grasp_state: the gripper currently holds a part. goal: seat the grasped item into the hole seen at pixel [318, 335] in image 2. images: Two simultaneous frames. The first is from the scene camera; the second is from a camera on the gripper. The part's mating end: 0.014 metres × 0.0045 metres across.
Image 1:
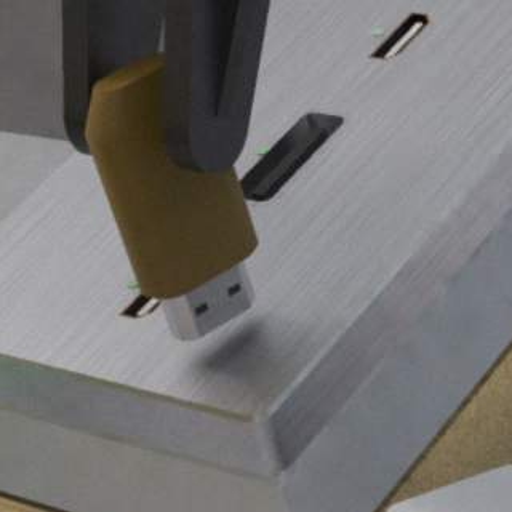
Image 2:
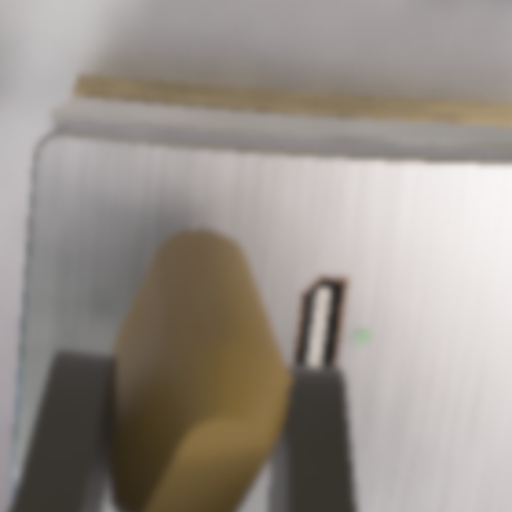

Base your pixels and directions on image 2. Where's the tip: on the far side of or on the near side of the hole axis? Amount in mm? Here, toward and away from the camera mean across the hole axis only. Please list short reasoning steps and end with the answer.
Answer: Image 2: tip at (174, 279), hole at (318, 335)
Image 1: tip at (217, 320), hole at (159, 289)
Let g be the gap along the axis, d the offset away from image 2's camera, and s the offset to the right in image 2
s ≈ -16.0 mm
In image 2 it looks -10.5 mm out along the axis: 0.35 g + 0.92 d + 0.18 s = -10.5
In image 1 it looks -7.2 mm out along the axis: 0.83 g + 0.44 d + 0.34 s = -7.2
Solving: g = 2.8 mm, d = -9.4 mm
So: near side, 9.4 mm

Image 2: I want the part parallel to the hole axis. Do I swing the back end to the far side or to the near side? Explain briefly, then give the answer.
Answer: If it were straight, the part would be seen about 17° from end-on
It's seen about 23° from end-on
Its back end leans 23 - 17 = 6° to the far side, so its tip points to the near side
So: near side

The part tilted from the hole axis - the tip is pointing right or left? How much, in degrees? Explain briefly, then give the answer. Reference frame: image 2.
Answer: Tip at (174, 279)
30 mm back along its center line: (194, 411)
If it were straight, that would be at (154, 377)
The difference has a component of 36.5 px right
At about 12.1 px/mm, that's 36.5 / 12.1 = 3.0 mm
Its back end leans asin(3.0 / 30) = 6° that way, so its tip points left
So: left, 6 degrees

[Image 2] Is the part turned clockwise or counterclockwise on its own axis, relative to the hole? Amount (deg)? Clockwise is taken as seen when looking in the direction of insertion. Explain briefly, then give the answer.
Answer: Across its tip, its midline runs from (156, 272) to (193, 285)
Matched to the hole, that would run from (154, 277) to (194, 280)
So it's rolled about 18° clockwise
So: clockwise, 18 degrees

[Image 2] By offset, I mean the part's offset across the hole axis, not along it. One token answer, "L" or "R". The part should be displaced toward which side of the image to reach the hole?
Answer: R

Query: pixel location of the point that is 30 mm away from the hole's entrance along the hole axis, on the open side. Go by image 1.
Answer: (105, 132)

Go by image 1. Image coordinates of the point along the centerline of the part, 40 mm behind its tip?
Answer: (137, 81)

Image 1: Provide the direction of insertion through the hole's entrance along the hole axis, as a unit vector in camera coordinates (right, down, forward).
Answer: [0.27, 0.76, 0.60]

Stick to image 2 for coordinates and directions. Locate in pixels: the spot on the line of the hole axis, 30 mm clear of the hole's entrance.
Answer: (349, 445)

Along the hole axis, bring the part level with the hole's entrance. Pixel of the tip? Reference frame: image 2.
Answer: (176, 272)

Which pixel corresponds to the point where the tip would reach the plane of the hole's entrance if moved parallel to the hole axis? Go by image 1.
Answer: (222, 335)

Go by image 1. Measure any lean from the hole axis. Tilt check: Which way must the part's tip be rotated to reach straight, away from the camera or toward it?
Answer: The tip must be rotated 9° away from the camera.

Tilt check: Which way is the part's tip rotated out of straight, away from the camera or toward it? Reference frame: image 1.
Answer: The tip is rotated 9° toward the camera.
